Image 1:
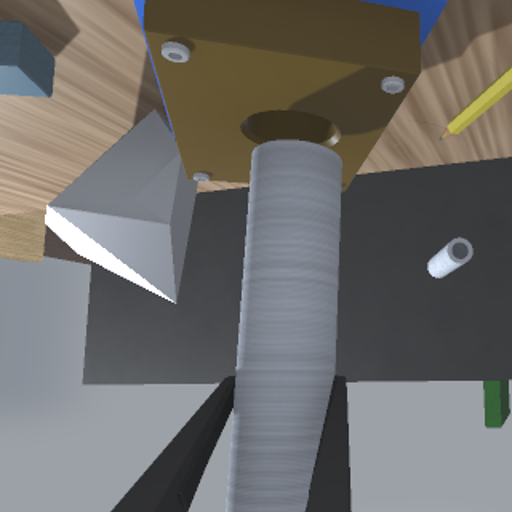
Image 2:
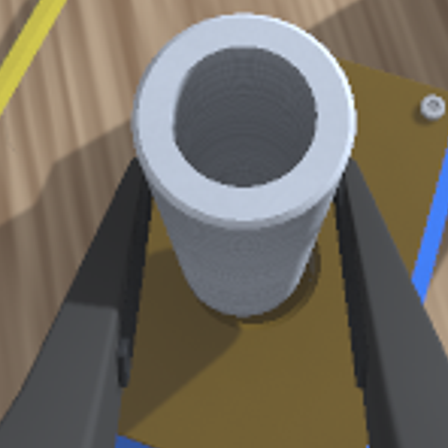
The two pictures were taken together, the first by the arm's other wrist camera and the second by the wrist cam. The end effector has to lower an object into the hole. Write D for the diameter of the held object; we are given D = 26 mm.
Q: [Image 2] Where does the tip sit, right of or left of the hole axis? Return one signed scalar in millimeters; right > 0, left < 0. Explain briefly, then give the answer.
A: Tip at [243, 251], hole at [252, 260]
Gap along the axis ≈ 8.6 mm
Pushed straight in, it lands at [243, 260]
Its miss has a component of 9.0 px left
Scale that way ≈ 4.65 px/mm
Offset = 9.0 / 4.65 = 1.9 mm
Answer: -1.9
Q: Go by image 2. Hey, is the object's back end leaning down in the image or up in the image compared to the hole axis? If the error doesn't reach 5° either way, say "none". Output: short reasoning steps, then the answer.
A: Tip at [243, 251]
50 mm back along its center line: [243, 200]
If it were straight, that would be at [235, 182]
The difference has a component of 18.0 px down in the image
At about 6.08 px/mm, that's 18.0 / 6.08 = 3.0 mm
Its back end leans asin(3.0 / 50) = 3° that way, so its tip points up in the image
Answer: none
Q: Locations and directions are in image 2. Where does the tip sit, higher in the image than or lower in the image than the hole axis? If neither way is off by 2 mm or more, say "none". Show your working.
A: Tip at [243, 251], hole at [252, 260]
Gap along the axis ≈ 8.6 mm
Pushed straight in, it lands at [243, 260]
Its miss has a component of 0.2 px up in the image
Scale that way ≈ 4.66 px/mm
Offset = 0.2 / 4.66 = 0.0 mm
Answer: none
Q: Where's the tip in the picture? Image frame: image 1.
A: [297, 160]
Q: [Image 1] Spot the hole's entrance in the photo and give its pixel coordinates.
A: [291, 132]
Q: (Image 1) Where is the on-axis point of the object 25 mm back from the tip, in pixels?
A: [293, 241]
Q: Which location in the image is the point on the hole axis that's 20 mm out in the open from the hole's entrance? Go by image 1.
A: [290, 197]
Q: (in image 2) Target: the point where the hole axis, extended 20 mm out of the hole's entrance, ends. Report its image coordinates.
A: [251, 238]
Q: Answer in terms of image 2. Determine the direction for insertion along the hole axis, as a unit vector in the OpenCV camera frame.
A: [0.02, 0.42, 0.91]
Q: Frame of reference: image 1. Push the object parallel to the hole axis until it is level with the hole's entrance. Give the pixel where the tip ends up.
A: [298, 132]
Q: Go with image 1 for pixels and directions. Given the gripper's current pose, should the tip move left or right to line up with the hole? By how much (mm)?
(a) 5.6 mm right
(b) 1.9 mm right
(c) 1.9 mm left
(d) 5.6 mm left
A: c
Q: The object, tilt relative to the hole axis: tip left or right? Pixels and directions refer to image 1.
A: right
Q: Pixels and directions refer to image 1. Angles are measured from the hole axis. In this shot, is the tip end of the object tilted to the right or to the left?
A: It's tilted to the right.
